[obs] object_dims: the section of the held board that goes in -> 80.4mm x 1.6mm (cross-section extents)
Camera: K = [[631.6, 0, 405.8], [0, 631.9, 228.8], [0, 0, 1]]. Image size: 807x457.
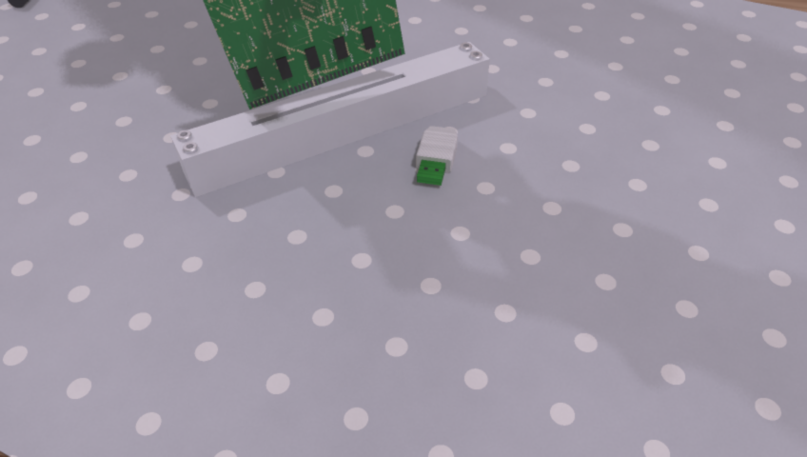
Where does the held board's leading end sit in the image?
(328, 80)
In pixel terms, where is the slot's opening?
(331, 98)
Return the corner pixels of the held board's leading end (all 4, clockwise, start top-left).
(252, 106), (400, 53), (401, 55), (253, 108)
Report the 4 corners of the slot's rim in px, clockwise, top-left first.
(250, 121), (402, 73), (405, 76), (253, 125)
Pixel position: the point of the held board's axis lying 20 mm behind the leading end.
(317, 45)
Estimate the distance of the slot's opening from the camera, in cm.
32.0 cm
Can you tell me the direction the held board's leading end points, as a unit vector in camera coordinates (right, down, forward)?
[0.15, 0.64, 0.75]
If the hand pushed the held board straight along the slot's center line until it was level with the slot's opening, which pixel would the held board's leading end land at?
(330, 95)
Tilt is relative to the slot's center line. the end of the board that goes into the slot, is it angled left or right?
right
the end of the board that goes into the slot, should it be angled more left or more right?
left
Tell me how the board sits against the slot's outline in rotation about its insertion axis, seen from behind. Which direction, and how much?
Clockwise, 8 degrees
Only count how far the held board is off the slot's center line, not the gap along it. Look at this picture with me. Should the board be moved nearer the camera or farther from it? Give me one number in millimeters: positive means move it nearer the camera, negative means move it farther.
+2.0 mm
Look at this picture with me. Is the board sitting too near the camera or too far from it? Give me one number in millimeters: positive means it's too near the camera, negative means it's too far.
-2.0 mm
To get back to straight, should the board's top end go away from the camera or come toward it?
Away
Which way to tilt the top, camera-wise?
Away from the camera.
